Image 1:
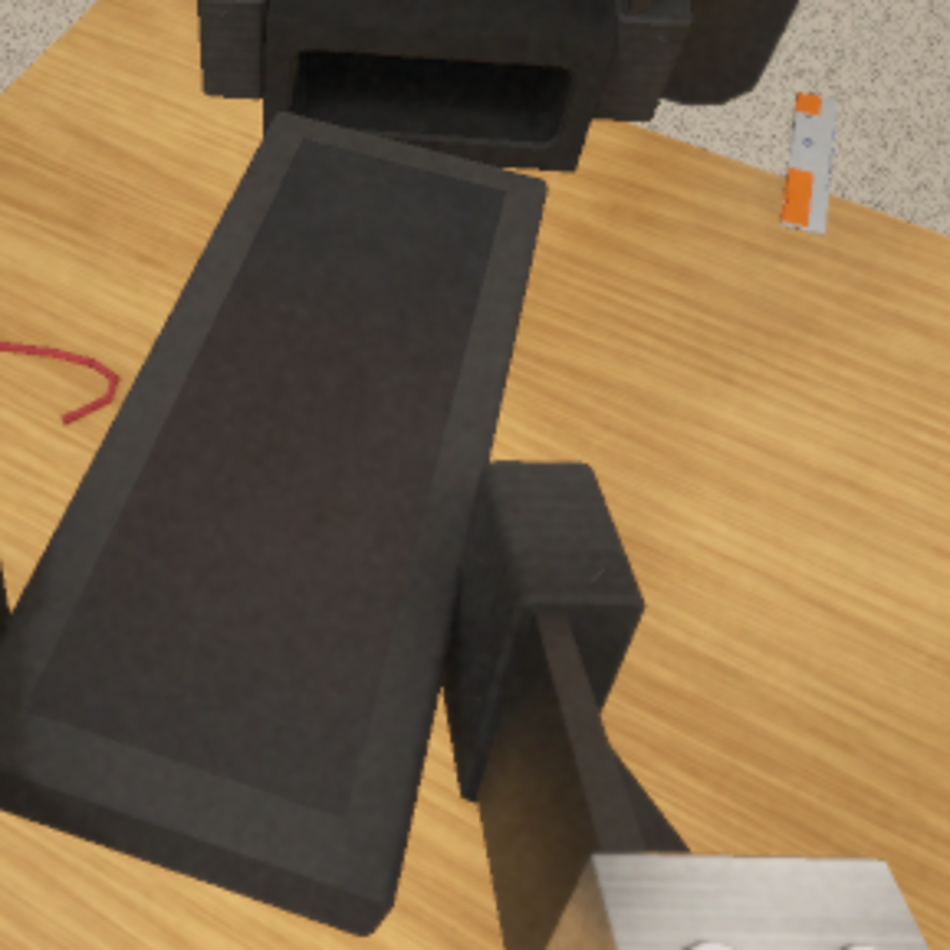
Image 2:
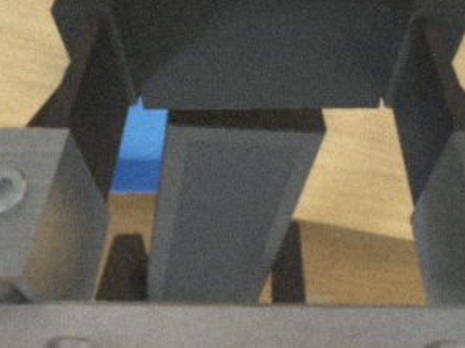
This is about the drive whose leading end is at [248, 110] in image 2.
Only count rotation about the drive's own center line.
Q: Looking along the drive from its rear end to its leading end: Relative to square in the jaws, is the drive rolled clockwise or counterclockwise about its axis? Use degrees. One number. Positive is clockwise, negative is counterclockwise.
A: 4
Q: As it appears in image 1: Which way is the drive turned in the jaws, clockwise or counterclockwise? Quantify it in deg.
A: Clockwise, 4°
